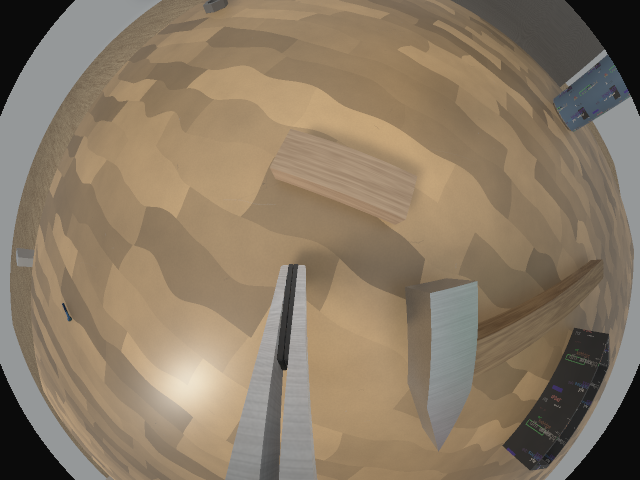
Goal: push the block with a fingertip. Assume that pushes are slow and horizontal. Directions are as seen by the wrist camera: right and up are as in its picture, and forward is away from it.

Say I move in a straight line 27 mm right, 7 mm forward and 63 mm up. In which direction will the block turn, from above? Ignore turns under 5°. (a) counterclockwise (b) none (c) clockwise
c

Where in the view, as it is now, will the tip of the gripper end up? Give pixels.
(352, 137)
